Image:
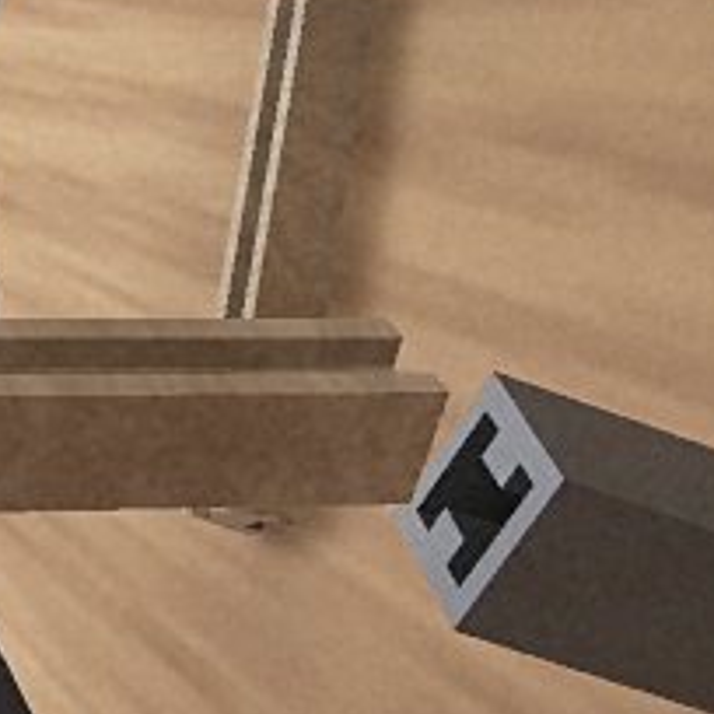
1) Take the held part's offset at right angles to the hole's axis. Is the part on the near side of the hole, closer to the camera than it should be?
Yes
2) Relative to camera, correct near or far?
Far
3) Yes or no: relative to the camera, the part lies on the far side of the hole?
No
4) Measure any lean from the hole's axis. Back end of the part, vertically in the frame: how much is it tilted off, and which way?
18°, down
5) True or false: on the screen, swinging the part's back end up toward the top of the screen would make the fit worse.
False
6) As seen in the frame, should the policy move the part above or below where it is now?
Below
